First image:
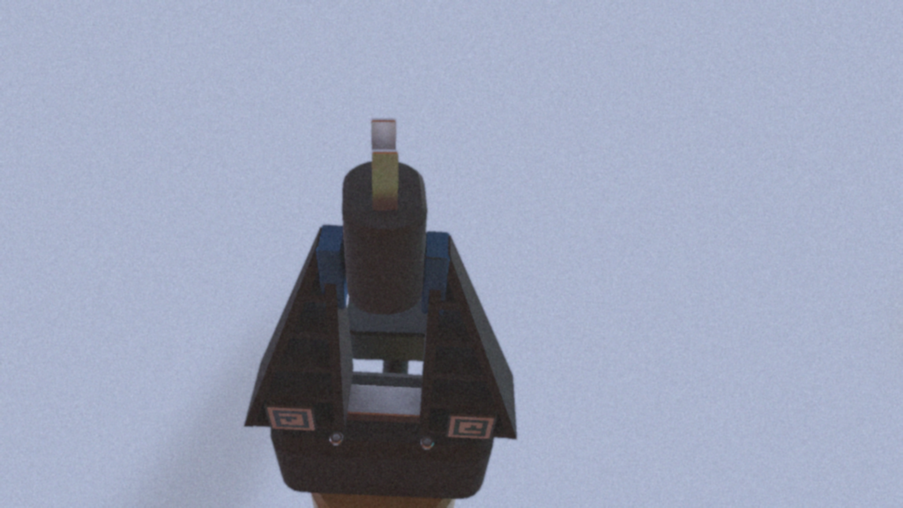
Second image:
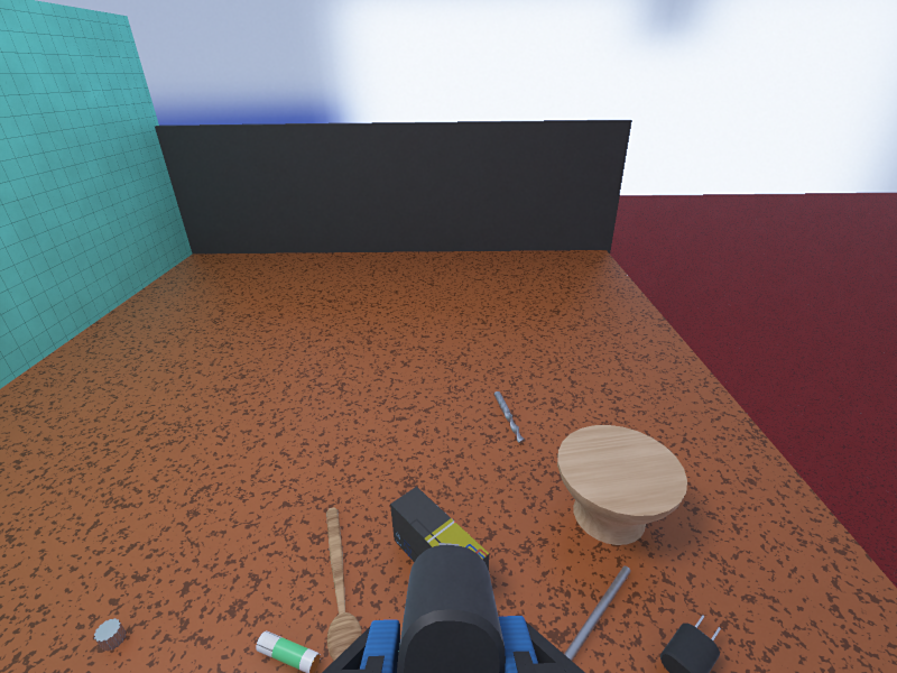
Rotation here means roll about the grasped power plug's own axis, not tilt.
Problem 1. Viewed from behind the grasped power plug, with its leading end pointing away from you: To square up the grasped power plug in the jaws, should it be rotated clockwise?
No
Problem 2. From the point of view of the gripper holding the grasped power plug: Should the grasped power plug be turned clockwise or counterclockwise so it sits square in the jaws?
Counterclockwise
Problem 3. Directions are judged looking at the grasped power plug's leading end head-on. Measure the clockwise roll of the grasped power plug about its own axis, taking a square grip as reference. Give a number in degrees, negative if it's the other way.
-6.4
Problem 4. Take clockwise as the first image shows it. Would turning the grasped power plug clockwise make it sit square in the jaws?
Yes
